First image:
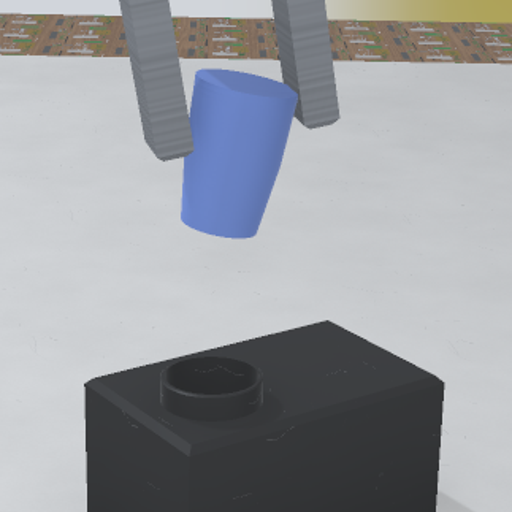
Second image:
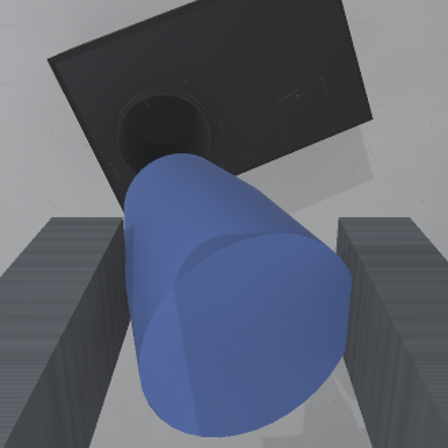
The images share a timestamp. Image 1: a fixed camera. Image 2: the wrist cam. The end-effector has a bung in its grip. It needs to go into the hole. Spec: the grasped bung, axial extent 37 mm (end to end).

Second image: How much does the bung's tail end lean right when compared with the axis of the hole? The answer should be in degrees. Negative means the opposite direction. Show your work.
Tip at [177, 203]
30 mm back along its center line: [234, 300]
If it were straight, that would be at [191, 305]
The difference has a component of 44.0 px right
At about 8.1 px/mm, that's 44.0 / 8.1 = 5.4 mm
Its tail end leans asin(5.4 / 30) = 10° that way, so its tip points left
Answer: 10
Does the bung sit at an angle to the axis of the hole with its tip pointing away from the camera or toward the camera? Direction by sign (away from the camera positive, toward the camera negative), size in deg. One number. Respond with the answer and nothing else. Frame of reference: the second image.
-1
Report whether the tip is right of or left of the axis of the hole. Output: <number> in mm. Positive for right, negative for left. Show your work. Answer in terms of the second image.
Tip at [177, 203], hole at [164, 139]
Gap along the axis ≈ 41.7 mm
Pushed straight in, it lands at [169, 141]
Its miss has a component of 4.9 px right
Scale that way ≈ 3.63 px/mm
Offset = 4.9 / 3.63 = 1.3 mm
Answer: 1.3
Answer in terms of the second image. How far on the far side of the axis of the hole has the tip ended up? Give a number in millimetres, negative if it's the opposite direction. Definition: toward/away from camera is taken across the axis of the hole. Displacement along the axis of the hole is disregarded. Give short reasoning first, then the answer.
The second image: tip at [177, 203], hole at [164, 139]
The first image: tip at [218, 225], hole at [211, 375]
Let g be the gap along the axis, d the offset away from the second image's camera, and s the offset to the right in the second image
s ≈ 1.3 mm
In the second image it looks 12.1 mm out along the axis: 0.28 g + 0.96 d - 0.02 s = 12.1
In the first image it looks 38.2 mm out along the axis: 0.92 g - 0.38 d + 0.12 s = 38.2
Solving: g = 41.6 mm, d = 0.5 mm
Answer: 0.5
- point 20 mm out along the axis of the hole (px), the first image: [212, 304]
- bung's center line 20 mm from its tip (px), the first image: [233, 149]
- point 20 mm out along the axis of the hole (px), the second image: [166, 163]
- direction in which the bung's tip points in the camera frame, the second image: [-0.35, -0.27, 0.90]
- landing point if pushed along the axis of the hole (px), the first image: [217, 375]
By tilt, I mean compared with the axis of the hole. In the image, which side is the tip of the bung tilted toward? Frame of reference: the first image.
Left
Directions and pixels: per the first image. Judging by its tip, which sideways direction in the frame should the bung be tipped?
Right
